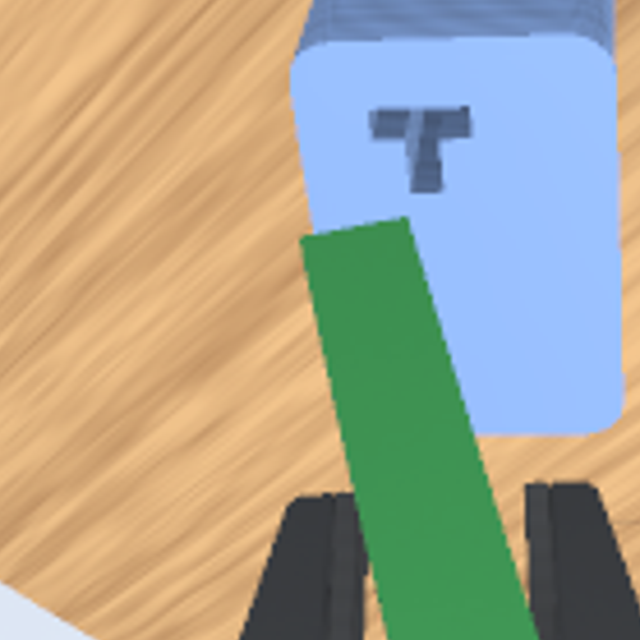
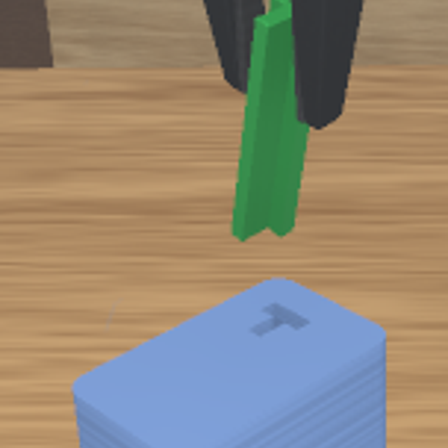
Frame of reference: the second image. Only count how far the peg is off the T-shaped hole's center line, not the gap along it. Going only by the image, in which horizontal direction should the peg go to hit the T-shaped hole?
Rightward
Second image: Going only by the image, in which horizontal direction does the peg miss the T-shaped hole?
Leftward
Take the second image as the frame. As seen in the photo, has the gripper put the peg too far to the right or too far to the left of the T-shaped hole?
It has put it too far to the left.
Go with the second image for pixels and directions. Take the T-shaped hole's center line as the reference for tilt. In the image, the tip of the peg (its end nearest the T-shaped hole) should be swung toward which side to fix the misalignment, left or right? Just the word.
right
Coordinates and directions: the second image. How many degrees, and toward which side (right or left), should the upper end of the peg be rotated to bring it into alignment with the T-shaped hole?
8° to the left
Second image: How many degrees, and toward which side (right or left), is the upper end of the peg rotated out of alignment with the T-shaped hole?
8° to the right
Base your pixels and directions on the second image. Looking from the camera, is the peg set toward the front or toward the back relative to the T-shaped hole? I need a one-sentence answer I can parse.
It is set toward the back.
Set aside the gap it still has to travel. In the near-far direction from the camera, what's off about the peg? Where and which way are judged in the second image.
It's too far from the camera.
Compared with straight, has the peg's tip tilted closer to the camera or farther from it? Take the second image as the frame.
Farther from the camera.
